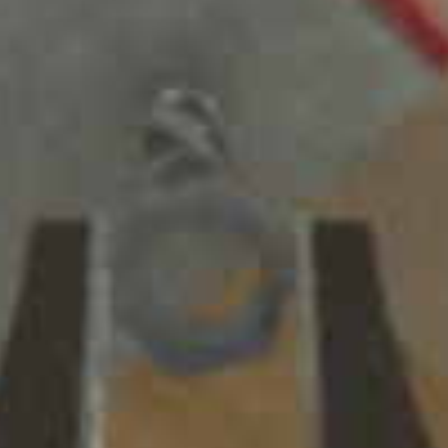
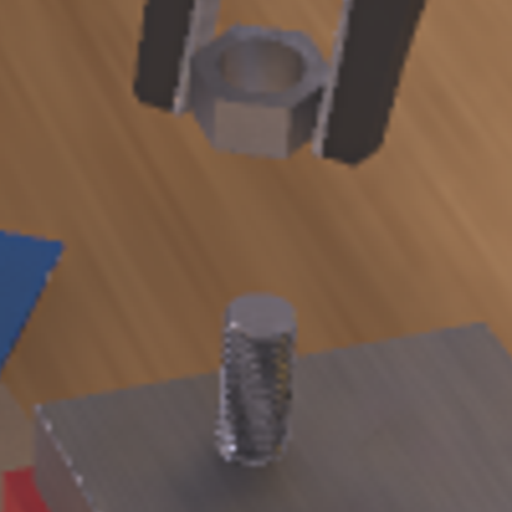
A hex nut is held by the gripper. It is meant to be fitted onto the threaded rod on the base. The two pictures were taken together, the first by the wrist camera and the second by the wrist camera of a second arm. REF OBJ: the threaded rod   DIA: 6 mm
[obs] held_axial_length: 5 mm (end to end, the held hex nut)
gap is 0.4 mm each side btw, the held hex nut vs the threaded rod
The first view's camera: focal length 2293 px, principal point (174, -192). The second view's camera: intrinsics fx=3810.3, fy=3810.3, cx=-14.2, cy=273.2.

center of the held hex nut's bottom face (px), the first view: (201, 261)
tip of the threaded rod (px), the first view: (190, 191)
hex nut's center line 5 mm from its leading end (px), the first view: (201, 286)
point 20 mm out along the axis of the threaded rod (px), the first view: (199, 311)
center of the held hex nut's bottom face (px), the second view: (259, 118)
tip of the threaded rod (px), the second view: (261, 312)
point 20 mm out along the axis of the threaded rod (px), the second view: (275, 102)
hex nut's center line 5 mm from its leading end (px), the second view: (262, 67)
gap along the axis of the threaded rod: 20 mm
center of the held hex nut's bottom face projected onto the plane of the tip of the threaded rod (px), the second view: (244, 333)
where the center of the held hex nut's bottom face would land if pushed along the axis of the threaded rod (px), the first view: (191, 145)
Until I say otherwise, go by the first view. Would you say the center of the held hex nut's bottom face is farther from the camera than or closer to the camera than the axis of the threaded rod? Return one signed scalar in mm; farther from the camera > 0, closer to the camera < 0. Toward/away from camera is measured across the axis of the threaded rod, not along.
-3
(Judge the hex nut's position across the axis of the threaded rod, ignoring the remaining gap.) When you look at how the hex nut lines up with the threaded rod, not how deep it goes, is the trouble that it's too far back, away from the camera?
No
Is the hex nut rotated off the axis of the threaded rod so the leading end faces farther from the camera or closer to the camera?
farther
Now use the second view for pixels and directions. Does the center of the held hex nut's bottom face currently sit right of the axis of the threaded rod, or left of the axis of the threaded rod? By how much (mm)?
1 mm left
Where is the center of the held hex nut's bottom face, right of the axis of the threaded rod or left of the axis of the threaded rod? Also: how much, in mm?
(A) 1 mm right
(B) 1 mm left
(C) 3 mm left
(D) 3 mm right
B
